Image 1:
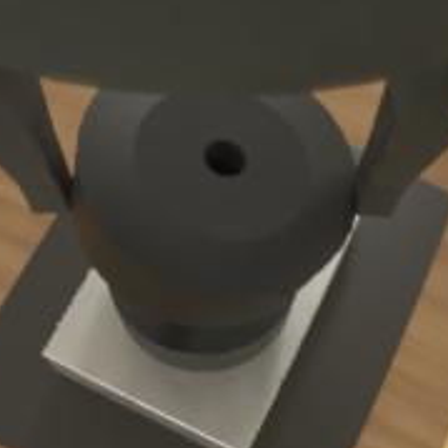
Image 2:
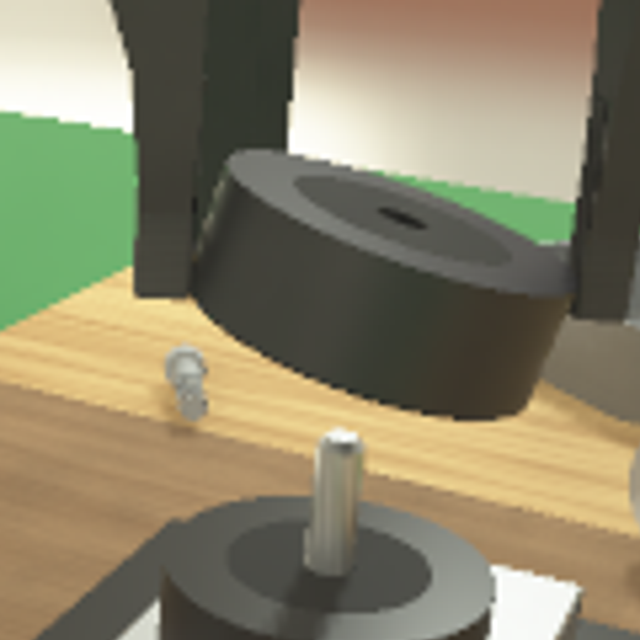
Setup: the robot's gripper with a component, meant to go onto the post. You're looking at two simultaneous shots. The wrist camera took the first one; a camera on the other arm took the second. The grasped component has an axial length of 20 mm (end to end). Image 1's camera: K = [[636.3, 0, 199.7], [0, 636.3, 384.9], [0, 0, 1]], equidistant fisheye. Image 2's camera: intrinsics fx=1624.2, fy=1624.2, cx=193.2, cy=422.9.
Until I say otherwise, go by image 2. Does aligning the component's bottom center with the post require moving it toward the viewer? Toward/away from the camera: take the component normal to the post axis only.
no
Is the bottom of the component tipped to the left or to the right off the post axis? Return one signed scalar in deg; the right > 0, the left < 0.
-14
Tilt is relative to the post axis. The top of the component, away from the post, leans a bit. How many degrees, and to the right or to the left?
14° to the right
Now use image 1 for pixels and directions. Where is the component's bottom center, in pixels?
[200, 206]
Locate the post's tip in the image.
[202, 221]
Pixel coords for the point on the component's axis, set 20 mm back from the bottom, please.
[224, 158]
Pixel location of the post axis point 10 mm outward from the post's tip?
[202, 201]
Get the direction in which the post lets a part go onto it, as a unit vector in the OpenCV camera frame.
[0.01, 0.22, 0.98]
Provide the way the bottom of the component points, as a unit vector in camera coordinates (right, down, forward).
[-0.23, 0.20, 0.95]
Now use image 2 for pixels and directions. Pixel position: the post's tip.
[342, 435]
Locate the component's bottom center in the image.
[357, 340]
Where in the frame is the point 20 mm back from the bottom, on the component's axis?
[402, 220]
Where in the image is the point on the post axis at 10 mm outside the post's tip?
[348, 378]
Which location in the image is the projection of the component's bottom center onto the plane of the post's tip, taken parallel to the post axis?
[345, 450]
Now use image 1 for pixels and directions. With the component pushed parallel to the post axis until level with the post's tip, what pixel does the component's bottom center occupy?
[201, 242]
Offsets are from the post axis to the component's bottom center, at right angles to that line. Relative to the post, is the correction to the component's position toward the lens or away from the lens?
Away from the lens
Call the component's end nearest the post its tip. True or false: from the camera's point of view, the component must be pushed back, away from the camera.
True
